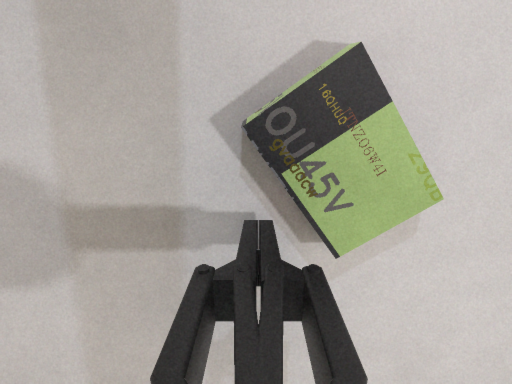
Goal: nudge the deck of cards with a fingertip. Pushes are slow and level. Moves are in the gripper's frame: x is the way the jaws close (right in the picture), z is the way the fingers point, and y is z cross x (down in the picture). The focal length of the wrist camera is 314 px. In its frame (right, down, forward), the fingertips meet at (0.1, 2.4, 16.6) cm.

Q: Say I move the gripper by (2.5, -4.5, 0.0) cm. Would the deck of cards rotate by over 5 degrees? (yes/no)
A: yes

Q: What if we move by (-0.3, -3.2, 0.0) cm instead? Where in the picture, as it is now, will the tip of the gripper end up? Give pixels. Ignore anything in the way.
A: (252, 179)

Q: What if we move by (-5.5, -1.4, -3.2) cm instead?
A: (127, 246)
